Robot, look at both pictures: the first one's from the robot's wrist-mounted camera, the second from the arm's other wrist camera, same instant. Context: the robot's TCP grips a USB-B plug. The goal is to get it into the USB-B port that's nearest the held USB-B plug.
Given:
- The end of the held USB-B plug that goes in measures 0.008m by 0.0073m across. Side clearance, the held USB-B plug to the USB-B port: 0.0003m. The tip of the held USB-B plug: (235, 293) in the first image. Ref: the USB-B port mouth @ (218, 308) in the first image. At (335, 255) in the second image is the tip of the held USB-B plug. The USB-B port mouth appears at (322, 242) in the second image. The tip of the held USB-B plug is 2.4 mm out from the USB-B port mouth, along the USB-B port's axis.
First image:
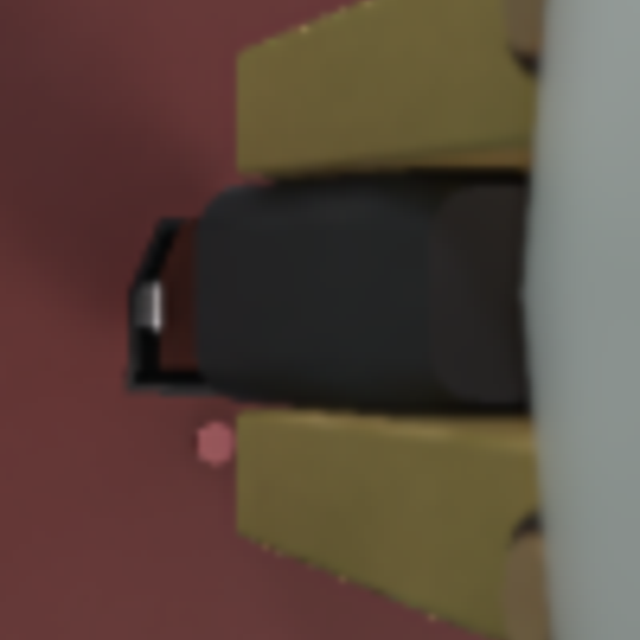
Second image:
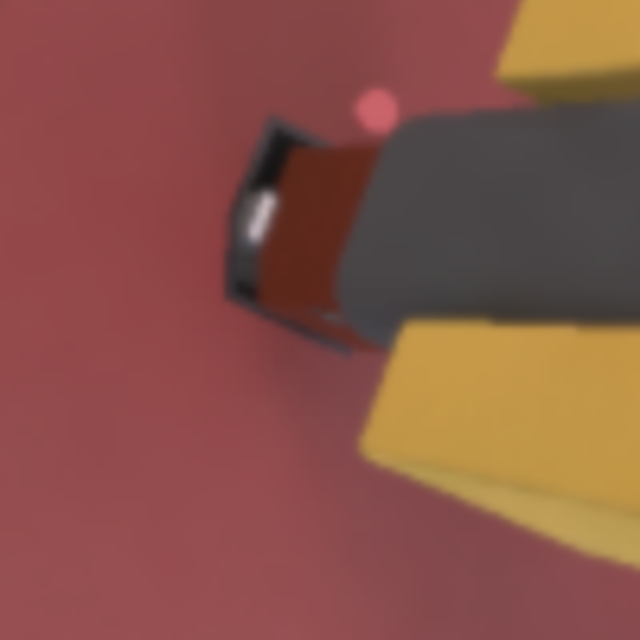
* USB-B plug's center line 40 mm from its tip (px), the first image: (509, 293)
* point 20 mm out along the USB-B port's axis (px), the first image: (373, 316)
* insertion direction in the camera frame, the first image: [-0.32, 0.03, 0.95]
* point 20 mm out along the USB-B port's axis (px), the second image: (502, 218)
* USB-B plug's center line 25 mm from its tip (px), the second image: (617, 255)
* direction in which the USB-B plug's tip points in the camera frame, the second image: [-0.51, 0.00, 0.86]
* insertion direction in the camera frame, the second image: [-0.44, 0.04, 0.90]
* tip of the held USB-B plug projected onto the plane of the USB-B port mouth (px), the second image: (316, 258)
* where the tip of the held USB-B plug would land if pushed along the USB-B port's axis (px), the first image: (218, 292)
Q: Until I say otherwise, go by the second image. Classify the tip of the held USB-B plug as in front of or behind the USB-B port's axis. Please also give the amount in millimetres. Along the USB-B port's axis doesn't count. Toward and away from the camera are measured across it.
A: 0 mm
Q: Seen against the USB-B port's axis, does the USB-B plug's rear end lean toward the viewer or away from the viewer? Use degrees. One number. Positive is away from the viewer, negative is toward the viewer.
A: 4
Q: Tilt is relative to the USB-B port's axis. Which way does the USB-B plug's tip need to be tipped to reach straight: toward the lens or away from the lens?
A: Away from the lens, by 4°.
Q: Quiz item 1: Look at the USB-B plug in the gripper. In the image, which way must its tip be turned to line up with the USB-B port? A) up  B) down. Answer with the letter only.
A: B
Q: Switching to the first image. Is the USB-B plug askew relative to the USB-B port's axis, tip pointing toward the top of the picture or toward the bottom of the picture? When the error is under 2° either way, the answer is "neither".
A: neither
